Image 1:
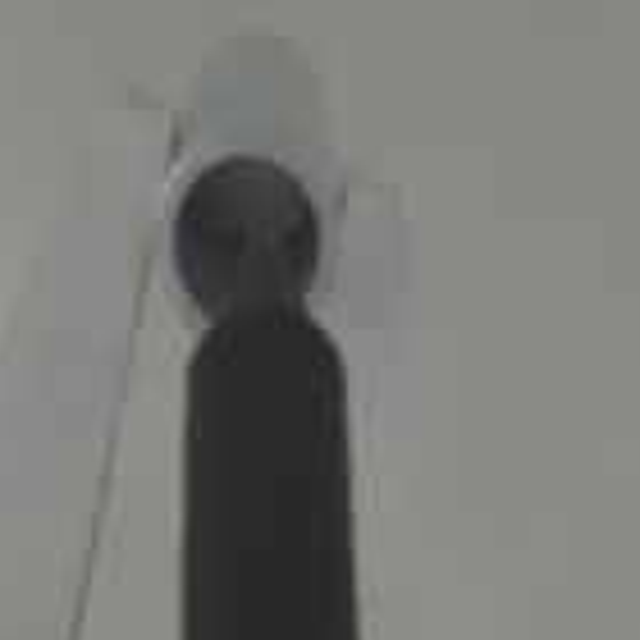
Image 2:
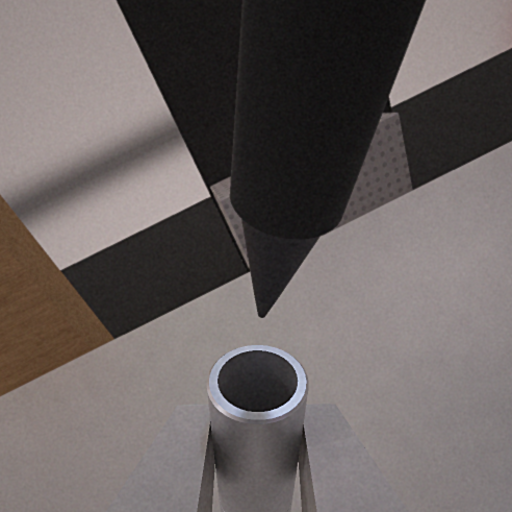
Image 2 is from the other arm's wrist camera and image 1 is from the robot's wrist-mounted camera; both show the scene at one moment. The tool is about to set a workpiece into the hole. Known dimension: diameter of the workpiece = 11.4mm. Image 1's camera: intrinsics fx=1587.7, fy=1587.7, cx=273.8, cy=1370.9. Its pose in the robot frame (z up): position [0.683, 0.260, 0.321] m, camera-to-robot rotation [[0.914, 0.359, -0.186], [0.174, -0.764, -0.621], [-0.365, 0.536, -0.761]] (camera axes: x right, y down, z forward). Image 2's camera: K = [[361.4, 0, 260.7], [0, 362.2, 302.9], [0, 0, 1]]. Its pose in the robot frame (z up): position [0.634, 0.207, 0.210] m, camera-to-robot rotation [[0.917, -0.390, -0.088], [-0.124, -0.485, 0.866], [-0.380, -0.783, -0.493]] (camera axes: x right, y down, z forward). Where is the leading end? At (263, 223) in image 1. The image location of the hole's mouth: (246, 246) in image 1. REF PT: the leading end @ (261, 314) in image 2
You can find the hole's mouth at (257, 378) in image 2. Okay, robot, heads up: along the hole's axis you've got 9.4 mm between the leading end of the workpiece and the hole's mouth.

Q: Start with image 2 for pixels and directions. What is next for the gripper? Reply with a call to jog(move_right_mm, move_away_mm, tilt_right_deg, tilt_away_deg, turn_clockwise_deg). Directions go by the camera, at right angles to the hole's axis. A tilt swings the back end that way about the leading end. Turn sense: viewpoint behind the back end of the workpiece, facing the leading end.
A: jog(-0.4, -3.6, -6, 16, 0)
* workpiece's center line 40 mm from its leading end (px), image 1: (268, 582)
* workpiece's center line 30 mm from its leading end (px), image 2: (310, 93)
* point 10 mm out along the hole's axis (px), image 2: (258, 327)
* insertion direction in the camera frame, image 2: [-0.02, 0.80, 0.60]
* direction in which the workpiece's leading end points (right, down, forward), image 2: [-0.12, 0.60, 0.79]
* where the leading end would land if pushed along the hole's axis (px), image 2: (260, 361)
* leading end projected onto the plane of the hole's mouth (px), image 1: (264, 196)
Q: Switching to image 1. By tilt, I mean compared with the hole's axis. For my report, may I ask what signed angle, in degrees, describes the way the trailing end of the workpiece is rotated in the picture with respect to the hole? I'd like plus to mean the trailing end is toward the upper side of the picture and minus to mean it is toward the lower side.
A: -17°
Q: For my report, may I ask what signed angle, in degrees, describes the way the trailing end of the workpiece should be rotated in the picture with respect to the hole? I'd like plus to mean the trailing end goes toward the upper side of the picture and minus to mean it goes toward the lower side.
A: +17°
